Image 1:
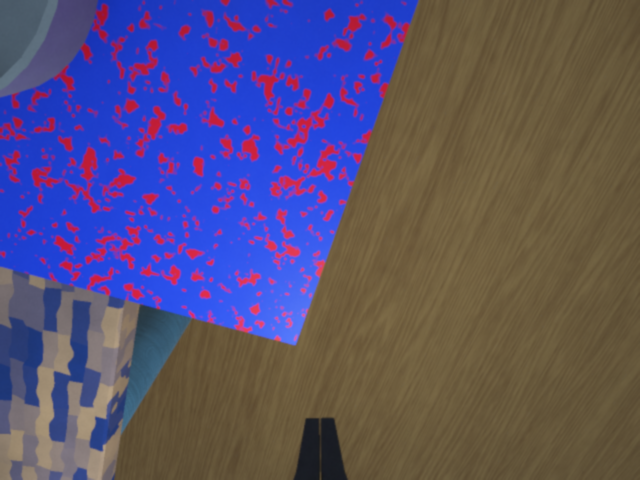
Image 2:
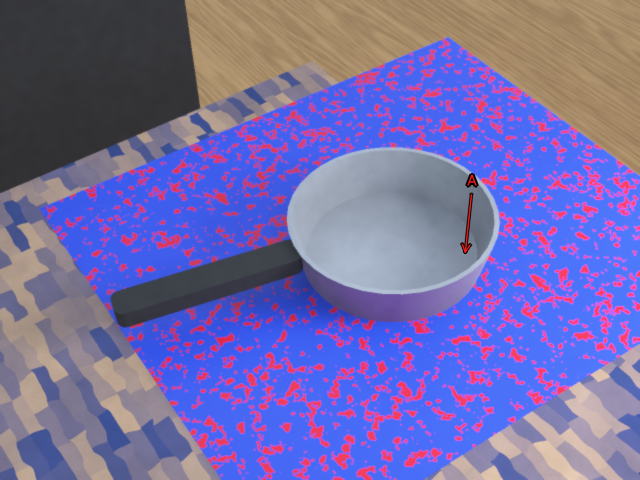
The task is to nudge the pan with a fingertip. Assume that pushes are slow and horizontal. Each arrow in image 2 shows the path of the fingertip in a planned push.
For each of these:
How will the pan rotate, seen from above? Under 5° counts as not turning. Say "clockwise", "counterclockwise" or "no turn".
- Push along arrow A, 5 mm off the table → clockwise
